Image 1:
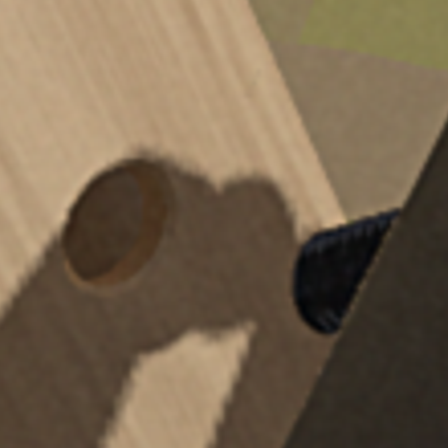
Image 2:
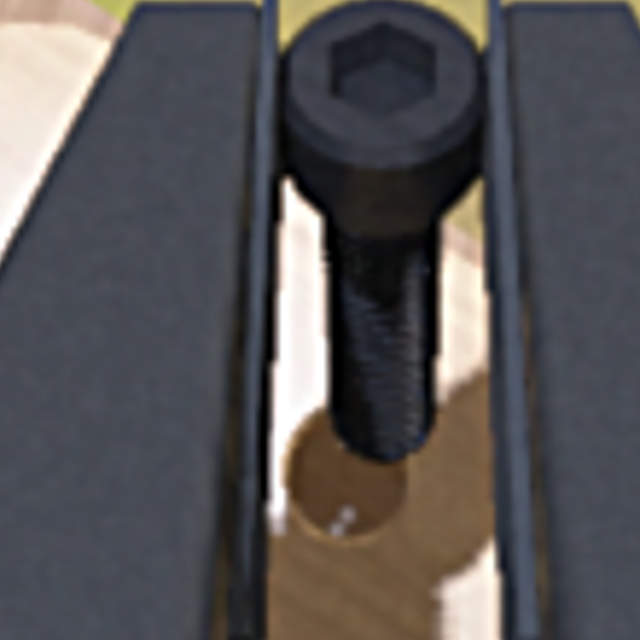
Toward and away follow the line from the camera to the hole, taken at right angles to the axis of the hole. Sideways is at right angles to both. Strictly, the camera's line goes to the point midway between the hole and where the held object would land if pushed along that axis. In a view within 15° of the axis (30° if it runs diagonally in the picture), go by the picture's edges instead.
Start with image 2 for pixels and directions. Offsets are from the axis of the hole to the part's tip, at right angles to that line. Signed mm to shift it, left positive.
1.7 mm
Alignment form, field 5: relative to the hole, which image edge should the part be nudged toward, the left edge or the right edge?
Left edge
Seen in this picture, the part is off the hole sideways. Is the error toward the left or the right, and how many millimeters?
Toward the right, 1.7 mm
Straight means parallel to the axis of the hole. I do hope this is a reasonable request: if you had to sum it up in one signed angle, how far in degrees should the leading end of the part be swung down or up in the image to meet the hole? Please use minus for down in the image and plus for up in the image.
+16.7°
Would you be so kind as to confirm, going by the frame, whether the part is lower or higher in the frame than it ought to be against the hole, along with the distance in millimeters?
Lower, 0.9 mm
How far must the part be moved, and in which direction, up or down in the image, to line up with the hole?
0.9 mm up
